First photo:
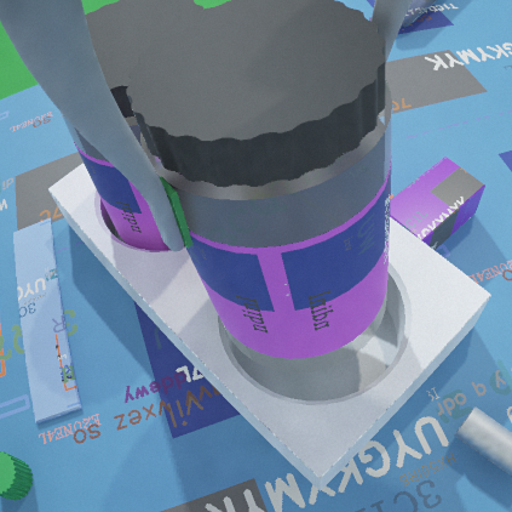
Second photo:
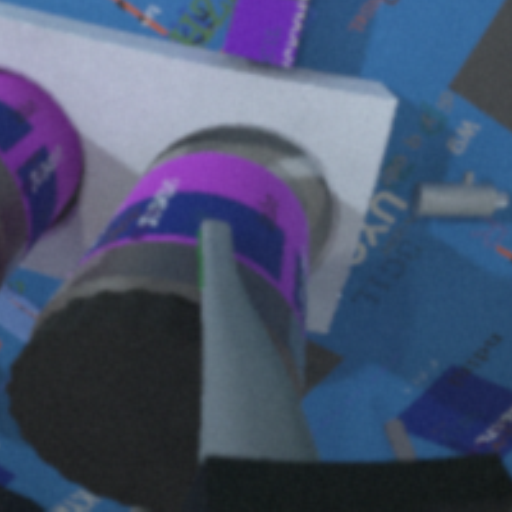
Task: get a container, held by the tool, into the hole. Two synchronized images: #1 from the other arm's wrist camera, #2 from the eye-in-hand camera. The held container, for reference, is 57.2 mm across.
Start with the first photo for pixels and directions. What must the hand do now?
Swing the container's back end 5° right and 3° to the near side, pivoting on its leading end. Shift the container 0.38 cm right and 0.37 cm to the near side. Then slide it straight in.
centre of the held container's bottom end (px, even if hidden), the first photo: (303, 298)
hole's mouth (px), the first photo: (314, 311)
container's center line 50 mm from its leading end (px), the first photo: (283, 202)
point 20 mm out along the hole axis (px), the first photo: (314, 281)
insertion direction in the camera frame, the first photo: [-0.02, 0.49, 0.87]
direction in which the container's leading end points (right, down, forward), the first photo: [0.06, 0.52, 0.85]
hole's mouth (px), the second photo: (236, 219)
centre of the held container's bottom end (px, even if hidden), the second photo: (219, 220)
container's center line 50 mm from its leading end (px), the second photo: (190, 303)
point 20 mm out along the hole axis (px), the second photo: (234, 247)
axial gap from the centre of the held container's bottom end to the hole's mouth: 0.26 cm
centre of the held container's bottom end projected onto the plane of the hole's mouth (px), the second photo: (220, 217)
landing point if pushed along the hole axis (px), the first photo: (303, 301)
